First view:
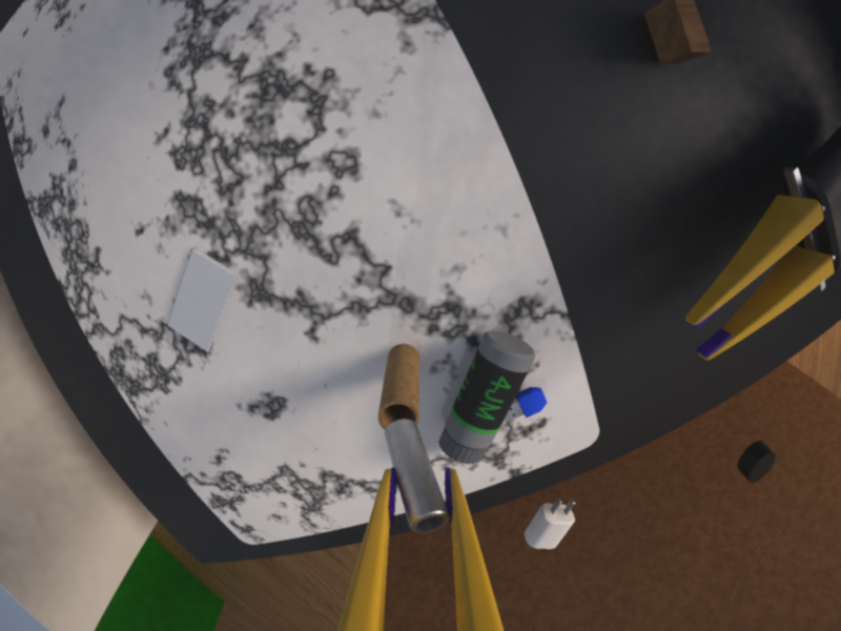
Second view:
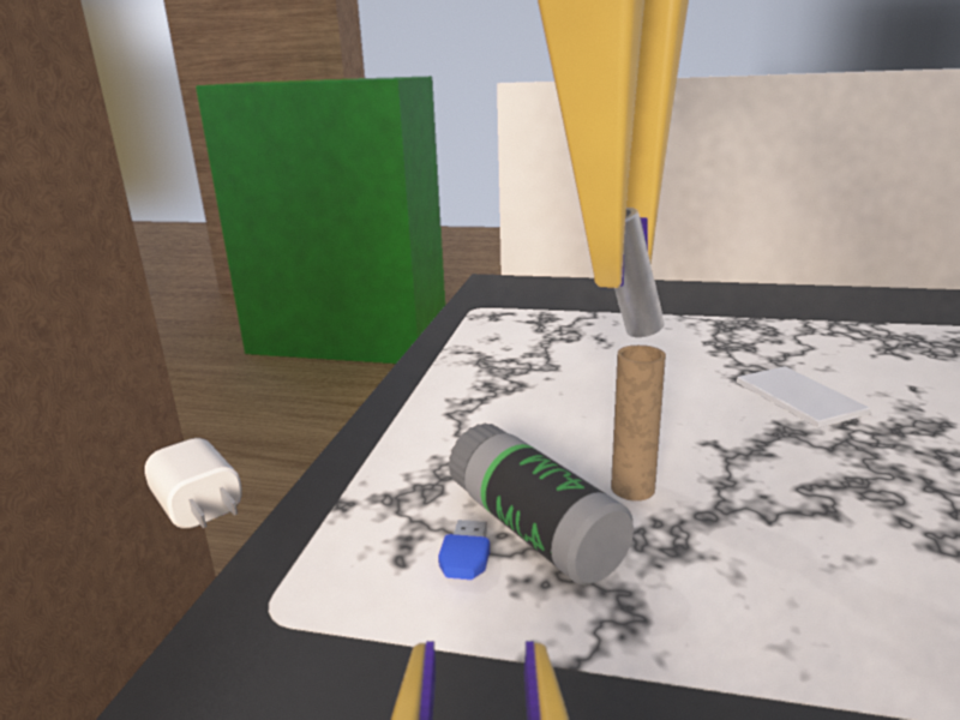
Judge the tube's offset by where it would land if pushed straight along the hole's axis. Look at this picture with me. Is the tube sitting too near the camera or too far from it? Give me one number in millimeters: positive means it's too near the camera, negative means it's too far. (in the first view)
+2 mm
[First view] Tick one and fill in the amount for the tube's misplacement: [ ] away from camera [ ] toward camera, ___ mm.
Toward camera, 2 mm
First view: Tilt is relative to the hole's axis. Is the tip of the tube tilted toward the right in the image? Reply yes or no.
no
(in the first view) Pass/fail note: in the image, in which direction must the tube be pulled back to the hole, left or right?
Left
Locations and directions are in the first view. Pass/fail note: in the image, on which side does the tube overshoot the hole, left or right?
Right
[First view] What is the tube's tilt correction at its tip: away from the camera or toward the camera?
The tip needs 9° away from the camera.
